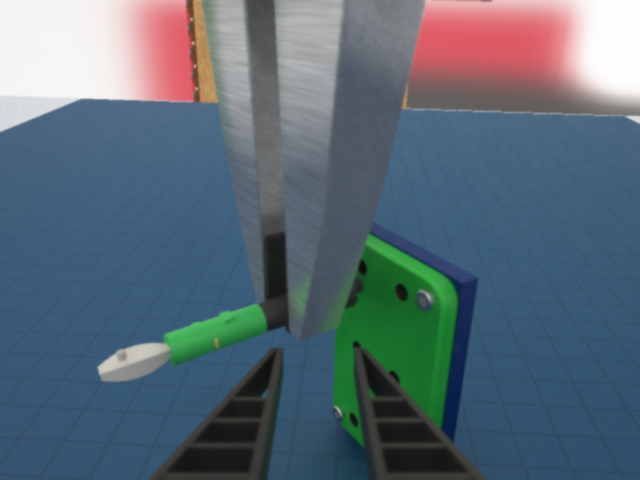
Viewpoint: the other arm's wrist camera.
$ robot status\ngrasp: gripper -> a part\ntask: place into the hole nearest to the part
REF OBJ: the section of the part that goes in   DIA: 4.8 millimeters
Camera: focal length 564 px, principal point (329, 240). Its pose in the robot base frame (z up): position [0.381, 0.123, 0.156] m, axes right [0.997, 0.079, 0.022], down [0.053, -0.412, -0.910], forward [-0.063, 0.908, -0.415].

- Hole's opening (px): (361, 267)
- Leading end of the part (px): (359, 284)
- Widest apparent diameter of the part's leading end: 14 px
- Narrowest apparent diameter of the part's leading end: 7 px
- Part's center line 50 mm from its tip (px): (204, 337)
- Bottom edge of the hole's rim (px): (364, 274)
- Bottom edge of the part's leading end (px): (361, 290)
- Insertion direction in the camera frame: [0.82, -0.22, 0.52]
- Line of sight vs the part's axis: 60°
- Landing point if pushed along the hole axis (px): (371, 280)
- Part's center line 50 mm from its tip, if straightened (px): (206, 333)
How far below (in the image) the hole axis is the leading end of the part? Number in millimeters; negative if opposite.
4.9
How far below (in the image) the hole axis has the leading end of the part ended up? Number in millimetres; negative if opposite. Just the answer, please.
4.9
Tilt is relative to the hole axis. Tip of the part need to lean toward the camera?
No
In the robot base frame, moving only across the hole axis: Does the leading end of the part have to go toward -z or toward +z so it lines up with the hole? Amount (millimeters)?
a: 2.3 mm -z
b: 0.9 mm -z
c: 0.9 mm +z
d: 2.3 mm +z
d
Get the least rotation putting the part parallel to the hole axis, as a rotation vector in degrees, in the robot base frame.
[-2, 2, 2]
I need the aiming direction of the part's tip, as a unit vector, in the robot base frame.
[0.80, 0.60, 0.04]
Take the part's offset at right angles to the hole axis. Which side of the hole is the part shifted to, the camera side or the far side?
The camera side, 3.1 mm.
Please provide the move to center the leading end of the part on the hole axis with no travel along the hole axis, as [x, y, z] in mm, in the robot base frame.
[-3.3, 4.1, 2.3]
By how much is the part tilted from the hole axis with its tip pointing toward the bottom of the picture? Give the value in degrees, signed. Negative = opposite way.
-1
